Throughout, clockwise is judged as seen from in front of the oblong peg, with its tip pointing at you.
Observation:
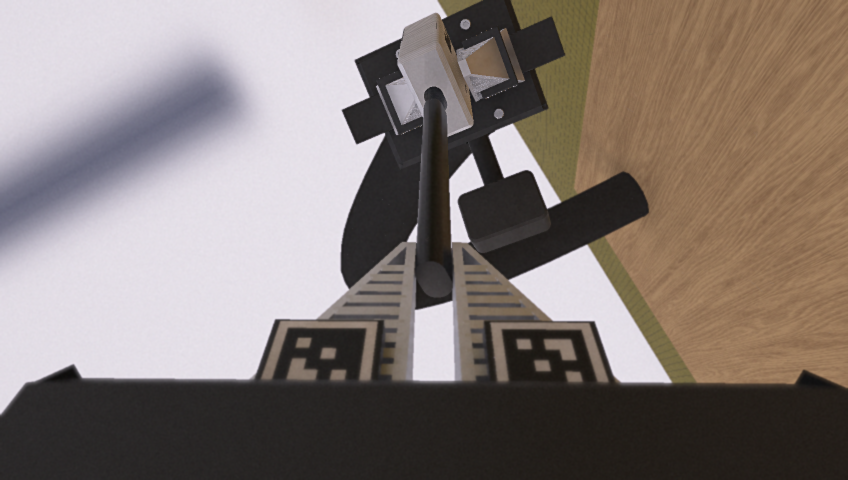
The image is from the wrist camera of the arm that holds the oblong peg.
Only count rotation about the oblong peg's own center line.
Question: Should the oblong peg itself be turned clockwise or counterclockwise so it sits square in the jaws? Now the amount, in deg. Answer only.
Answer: counterclockwise, 24 degrees
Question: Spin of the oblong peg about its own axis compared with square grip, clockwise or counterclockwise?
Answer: clockwise
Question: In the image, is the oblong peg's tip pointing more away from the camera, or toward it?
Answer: away
